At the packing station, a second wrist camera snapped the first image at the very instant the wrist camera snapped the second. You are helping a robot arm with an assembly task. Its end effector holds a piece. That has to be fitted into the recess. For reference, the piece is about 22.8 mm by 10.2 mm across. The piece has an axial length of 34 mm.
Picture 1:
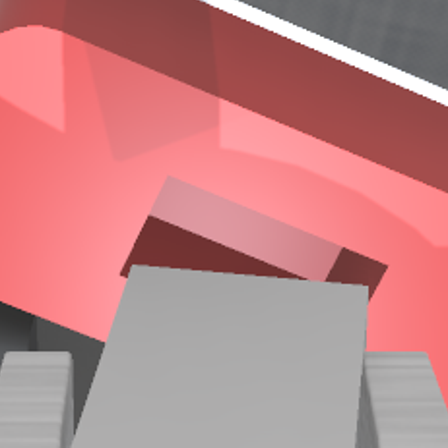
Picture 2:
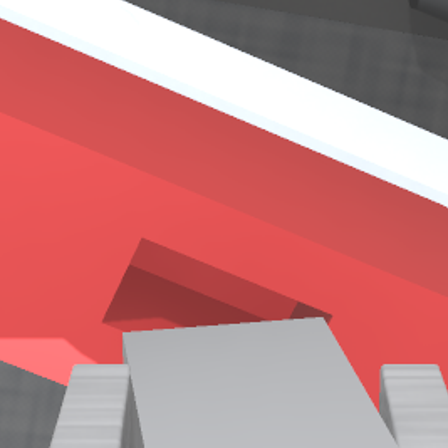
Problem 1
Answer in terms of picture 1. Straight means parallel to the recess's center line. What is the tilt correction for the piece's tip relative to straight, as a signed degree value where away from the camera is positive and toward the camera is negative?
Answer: +6°

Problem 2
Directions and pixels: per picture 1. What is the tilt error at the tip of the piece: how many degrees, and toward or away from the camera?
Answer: 6° toward the camera

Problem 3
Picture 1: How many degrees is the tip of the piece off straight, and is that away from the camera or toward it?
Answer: 6°, toward the camera

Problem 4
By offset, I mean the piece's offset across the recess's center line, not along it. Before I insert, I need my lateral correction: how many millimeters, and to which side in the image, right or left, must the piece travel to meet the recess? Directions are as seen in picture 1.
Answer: 1 mm, right

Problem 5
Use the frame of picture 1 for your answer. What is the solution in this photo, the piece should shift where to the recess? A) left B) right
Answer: B

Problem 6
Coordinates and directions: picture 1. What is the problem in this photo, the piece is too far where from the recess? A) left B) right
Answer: A

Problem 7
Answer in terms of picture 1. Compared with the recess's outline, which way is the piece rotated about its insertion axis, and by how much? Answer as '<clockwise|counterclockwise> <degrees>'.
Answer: counterclockwise 24

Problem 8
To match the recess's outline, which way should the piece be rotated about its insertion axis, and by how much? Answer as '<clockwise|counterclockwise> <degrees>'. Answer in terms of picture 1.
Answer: clockwise 24

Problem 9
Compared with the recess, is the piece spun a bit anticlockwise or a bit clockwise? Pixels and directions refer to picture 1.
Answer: anticlockwise

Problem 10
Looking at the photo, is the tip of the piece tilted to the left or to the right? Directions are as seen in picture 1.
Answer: To the right.
